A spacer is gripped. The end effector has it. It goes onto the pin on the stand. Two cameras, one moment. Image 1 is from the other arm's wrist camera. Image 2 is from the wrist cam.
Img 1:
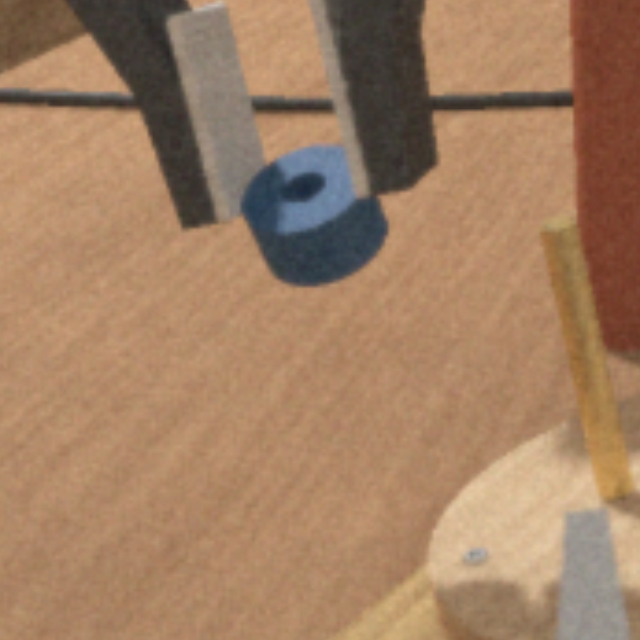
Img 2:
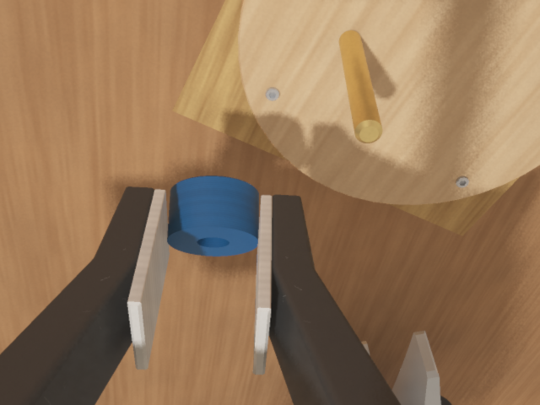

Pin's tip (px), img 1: (556, 219)
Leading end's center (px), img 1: (327, 242)
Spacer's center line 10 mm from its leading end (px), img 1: (306, 194)
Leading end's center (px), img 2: (214, 193)
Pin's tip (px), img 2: (369, 134)
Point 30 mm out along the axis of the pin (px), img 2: (388, 227)
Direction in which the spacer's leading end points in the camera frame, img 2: [0.00, -0.93, 0.37]
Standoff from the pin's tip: 5.6 mm
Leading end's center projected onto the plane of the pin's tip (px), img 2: (216, 178)
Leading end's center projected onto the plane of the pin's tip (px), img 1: (336, 277)

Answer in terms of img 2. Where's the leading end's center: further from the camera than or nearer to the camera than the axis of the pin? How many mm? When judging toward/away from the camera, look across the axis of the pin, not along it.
Further, 10.4 mm

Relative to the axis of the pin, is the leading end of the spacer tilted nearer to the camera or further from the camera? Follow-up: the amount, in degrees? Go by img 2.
Nearer, 28°

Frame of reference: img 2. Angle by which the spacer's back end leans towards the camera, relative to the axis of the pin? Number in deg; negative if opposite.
-28

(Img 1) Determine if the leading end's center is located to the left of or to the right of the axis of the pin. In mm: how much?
Left, 35.0 mm

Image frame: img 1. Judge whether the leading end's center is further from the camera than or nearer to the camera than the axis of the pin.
Nearer

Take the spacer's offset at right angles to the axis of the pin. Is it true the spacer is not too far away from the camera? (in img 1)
Yes
